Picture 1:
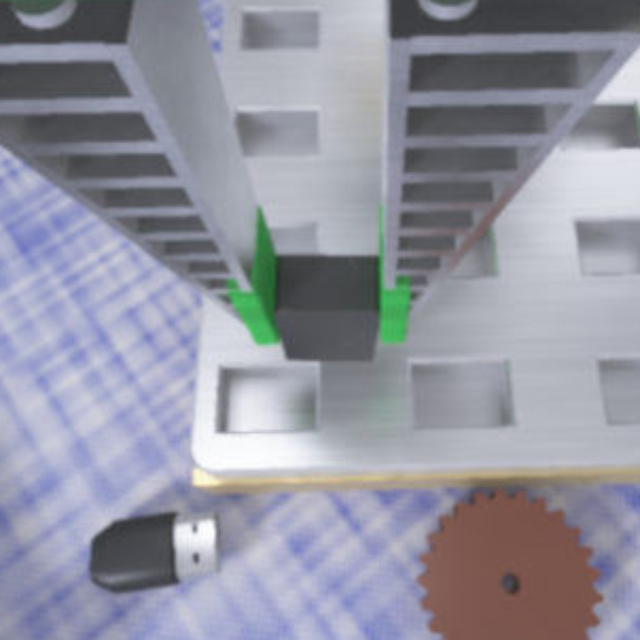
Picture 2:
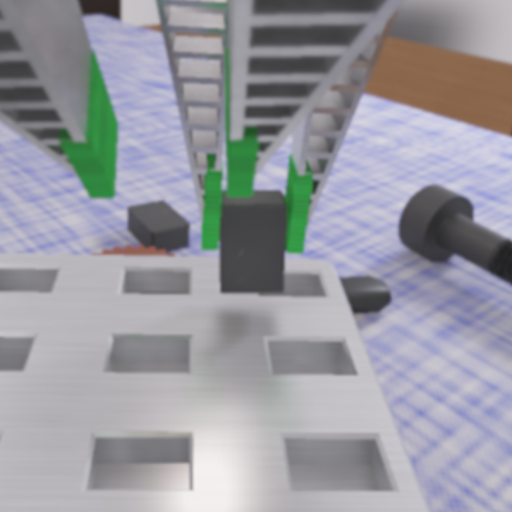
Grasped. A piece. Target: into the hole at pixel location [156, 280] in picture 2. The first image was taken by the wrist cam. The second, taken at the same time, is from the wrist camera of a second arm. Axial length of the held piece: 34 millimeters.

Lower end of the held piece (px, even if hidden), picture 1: [330, 336]
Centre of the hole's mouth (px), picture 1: [460, 392]
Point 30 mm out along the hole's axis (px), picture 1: [480, 356]
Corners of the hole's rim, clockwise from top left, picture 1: [411, 362], [505, 360], [512, 423], [414, 426]
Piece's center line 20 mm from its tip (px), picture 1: [329, 308]
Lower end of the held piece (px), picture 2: [250, 284]
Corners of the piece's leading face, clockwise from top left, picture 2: [221, 276], [276, 275], [280, 293], [222, 293]
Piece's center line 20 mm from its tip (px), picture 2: [251, 234]
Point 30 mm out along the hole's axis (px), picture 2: [156, 209]
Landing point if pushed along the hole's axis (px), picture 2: [249, 302]
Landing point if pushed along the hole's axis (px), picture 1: [331, 345]
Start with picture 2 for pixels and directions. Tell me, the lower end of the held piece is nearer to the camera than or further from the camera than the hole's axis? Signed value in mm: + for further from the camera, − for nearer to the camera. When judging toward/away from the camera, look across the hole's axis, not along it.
-12.7
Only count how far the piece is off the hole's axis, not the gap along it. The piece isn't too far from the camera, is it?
No, it isn't.
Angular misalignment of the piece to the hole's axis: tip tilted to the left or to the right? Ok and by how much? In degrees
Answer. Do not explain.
2.5° right
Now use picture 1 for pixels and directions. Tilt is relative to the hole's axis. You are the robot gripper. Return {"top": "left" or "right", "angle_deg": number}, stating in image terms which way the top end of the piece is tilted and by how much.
{"top": "right", "angle_deg": 2.7}
